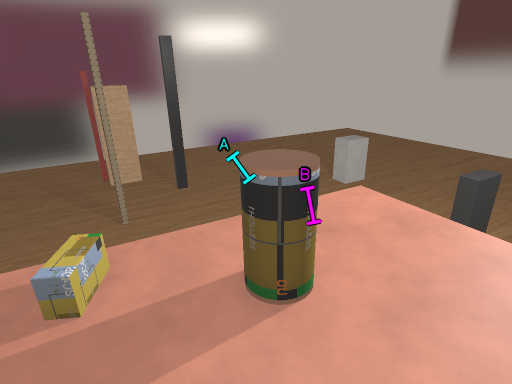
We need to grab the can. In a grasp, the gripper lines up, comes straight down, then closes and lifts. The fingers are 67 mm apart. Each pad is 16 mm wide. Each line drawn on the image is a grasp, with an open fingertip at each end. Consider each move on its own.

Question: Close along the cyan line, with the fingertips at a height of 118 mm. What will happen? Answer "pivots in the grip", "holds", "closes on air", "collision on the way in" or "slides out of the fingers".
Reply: slides out of the fingers

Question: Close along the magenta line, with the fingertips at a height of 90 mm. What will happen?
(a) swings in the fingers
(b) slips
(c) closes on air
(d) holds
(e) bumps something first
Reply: e
